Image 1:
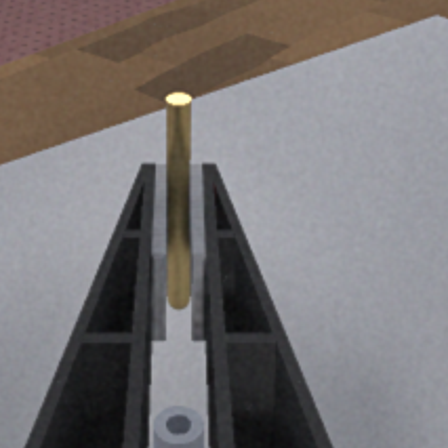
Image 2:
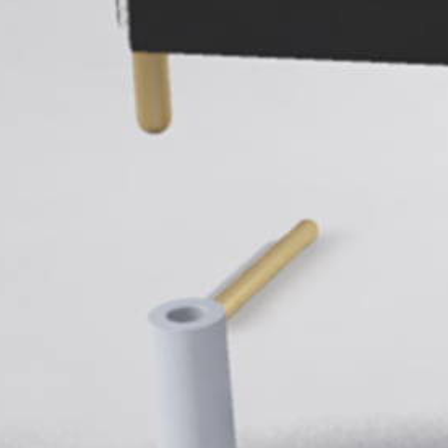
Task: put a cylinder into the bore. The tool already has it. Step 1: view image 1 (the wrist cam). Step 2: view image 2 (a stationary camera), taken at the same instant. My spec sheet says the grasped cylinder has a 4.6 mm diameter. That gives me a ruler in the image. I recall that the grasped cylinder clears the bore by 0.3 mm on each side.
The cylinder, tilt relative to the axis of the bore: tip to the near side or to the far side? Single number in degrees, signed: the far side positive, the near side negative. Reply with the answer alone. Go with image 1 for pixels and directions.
1
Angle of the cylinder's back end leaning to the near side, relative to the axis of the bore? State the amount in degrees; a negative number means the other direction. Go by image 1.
1
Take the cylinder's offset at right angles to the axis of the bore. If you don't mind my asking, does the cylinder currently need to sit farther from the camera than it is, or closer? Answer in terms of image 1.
closer
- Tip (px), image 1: x=178, y=307
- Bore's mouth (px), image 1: x=178, y=424
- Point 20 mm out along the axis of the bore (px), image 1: x=178, y=338
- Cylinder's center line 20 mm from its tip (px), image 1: x=178, y=217
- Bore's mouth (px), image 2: x=186, y=313
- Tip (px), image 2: x=155, y=133
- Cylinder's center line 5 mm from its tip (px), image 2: x=152, y=96
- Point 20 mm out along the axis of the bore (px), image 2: x=173, y=172
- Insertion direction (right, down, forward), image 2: [0.04, 0.95, 0.32]
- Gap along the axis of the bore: 26 mm
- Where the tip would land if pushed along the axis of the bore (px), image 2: x=172, y=316
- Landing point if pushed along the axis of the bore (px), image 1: x=178, y=417
